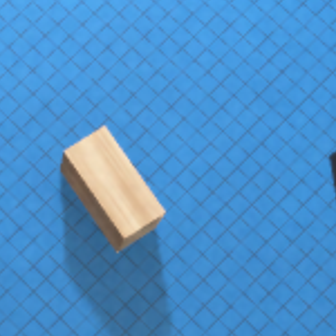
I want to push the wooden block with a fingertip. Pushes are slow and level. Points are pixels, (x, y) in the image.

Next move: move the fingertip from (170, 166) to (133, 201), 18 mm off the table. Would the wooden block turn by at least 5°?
Yes
